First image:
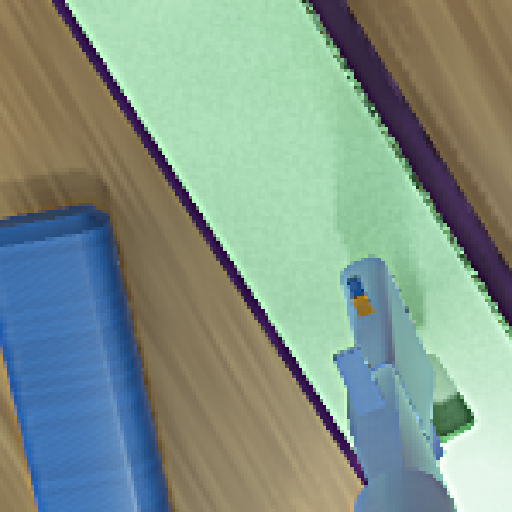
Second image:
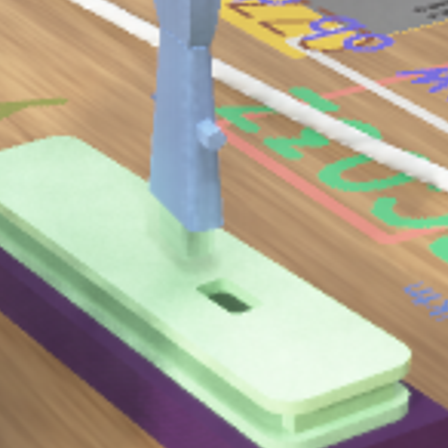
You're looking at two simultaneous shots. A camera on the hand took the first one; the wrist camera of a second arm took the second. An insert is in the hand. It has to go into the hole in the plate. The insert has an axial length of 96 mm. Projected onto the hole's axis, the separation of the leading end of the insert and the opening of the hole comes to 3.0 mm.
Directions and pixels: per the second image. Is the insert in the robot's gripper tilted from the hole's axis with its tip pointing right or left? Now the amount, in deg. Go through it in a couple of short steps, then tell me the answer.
Tip at (185, 243)
30 mm back along its center line: (185, 61)
If it were straight, that would be at (179, 59)
The difference has a component of 5.1 px right
At about 6.78 px/mm, that's 5.1 / 6.78 = 0.8 mm
Its back end leans asin(0.8 / 30) = 2° that way, so its tip points left
So: 2° left
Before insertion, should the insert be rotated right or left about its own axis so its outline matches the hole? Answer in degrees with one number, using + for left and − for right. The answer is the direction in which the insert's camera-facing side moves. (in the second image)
-8
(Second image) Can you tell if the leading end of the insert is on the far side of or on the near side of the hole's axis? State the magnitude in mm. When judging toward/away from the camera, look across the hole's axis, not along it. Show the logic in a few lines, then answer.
The second image: tip at (185, 243), hole at (229, 295)
The first image: tip at (385, 309), hole at (435, 398)
Let g be the gap along the axis, d the offset away from the second image's camera, and s the offset to the right in the second image
s ≈ -6.5 mm
In the second image it looks 8.3 mm out along the axis: 0.89 g + 0.46 d + 0.01 s = 8.3
In the first image it looks -11.3 mm out along the axis: 0.33 g - 0.94 d + 0.12 s = -11.3
Solving: g = 3.1 mm, d = 12.3 mm
So: 12.3 mm to the far side
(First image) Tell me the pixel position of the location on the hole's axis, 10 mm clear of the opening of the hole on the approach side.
(438, 426)
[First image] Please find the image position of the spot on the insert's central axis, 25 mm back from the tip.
(393, 382)
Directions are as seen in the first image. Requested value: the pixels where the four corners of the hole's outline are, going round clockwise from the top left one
(392, 373), (432, 349), (479, 423), (438, 446)
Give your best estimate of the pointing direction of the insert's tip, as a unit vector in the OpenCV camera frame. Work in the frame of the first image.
[-0.02, -0.23, 0.97]
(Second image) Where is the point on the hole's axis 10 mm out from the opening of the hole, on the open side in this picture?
(228, 235)
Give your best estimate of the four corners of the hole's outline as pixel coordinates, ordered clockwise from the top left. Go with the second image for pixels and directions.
(192, 287), (225, 276), (267, 304), (233, 315)
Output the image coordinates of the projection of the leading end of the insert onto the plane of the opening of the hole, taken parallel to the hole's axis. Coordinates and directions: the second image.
(186, 261)
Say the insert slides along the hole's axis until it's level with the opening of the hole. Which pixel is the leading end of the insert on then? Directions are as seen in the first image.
(385, 303)
